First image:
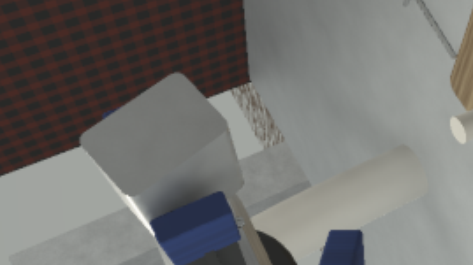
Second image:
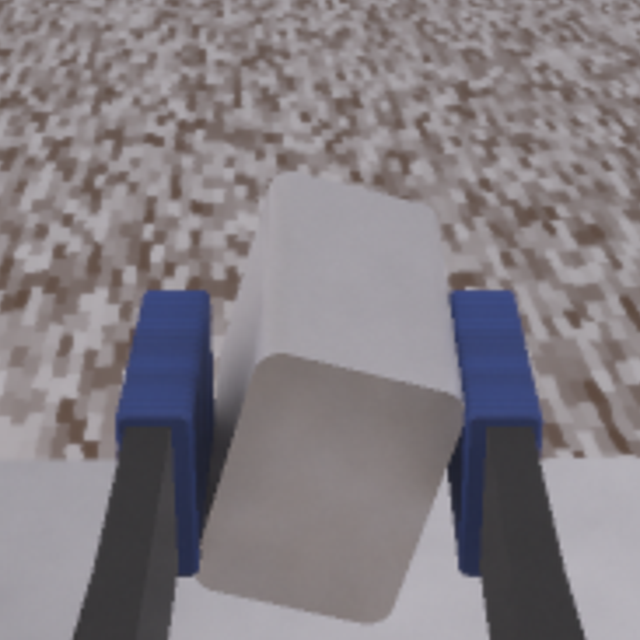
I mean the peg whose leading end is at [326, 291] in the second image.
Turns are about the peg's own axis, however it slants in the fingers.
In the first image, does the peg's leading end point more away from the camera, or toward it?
toward
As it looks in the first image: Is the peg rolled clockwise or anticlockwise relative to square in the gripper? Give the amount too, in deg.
anticlockwise, 16°
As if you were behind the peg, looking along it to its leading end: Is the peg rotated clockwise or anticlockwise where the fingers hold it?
clockwise
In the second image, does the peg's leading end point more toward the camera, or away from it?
away
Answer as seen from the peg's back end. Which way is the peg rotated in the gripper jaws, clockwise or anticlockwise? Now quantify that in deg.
clockwise, 16°
